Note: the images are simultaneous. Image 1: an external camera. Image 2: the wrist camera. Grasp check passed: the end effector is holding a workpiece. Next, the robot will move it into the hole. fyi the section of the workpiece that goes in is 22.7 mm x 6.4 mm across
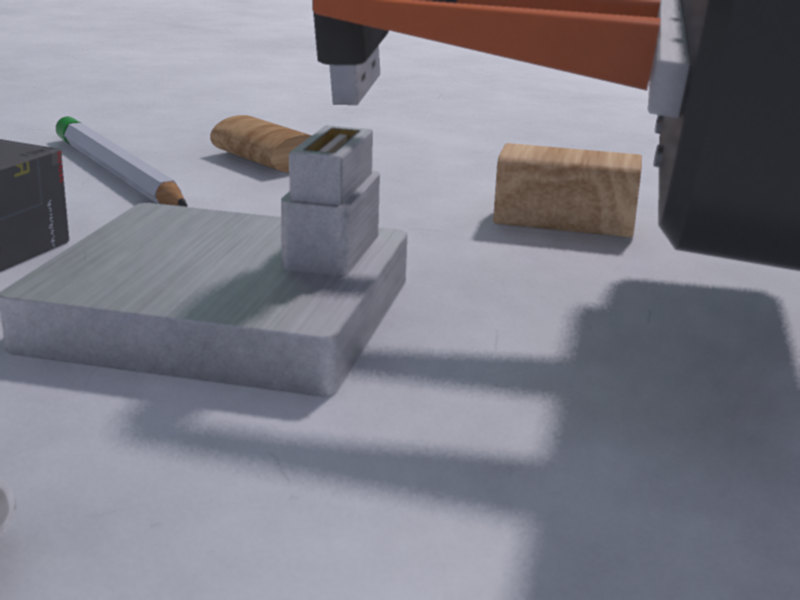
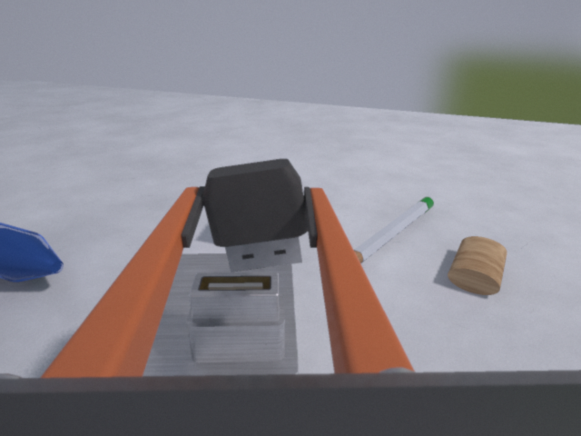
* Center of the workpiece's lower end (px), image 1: (357, 89)
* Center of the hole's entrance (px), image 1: (332, 139)
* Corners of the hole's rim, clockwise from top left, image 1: (304, 150), (332, 128), (359, 130), (333, 152)
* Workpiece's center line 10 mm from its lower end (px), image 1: (354, 49)
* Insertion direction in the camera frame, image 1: [-0.04, 0.92, 0.39]
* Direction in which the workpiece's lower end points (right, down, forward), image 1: [0.04, 0.86, 0.50]
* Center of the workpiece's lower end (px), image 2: (266, 262)
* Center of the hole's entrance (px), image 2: (235, 283)
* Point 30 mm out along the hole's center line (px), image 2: (229, 203)
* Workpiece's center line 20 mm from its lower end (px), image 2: (255, 205)
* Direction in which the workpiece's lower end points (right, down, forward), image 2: [0.14, 0.90, 0.42]
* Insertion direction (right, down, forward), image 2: [-0.01, 0.89, 0.46]
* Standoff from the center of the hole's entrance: 10 mm
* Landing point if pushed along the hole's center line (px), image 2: (267, 288)
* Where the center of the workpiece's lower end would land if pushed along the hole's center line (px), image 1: (356, 131)
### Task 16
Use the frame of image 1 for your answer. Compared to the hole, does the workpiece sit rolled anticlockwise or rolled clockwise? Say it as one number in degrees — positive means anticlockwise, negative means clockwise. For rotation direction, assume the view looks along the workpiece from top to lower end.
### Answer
0
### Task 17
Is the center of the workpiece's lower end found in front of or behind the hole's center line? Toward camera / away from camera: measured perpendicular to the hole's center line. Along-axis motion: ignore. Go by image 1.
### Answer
Behind
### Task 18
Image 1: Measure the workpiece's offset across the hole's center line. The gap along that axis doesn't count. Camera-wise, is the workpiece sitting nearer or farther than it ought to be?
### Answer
farther
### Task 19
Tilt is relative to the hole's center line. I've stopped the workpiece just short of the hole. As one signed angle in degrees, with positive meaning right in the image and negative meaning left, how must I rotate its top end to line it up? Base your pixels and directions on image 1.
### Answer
5°
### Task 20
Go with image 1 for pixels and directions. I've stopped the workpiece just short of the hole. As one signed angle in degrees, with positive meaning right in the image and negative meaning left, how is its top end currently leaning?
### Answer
-5°
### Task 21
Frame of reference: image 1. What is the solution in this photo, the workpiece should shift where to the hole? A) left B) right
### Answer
A
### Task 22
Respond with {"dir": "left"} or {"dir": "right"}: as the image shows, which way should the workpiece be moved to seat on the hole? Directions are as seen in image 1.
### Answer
{"dir": "left"}
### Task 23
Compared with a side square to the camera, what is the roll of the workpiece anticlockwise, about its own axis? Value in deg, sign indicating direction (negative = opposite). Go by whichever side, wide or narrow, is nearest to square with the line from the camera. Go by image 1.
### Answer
-16
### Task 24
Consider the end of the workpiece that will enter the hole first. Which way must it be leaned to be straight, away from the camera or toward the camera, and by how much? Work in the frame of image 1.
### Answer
Toward the camera, 7°
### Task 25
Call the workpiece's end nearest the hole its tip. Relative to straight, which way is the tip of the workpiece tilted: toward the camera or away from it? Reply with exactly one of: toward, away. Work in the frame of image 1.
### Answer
away
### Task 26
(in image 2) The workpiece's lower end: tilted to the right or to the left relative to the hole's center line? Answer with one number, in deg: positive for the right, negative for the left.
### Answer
+8
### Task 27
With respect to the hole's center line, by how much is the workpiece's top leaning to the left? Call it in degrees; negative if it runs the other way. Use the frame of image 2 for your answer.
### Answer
+8
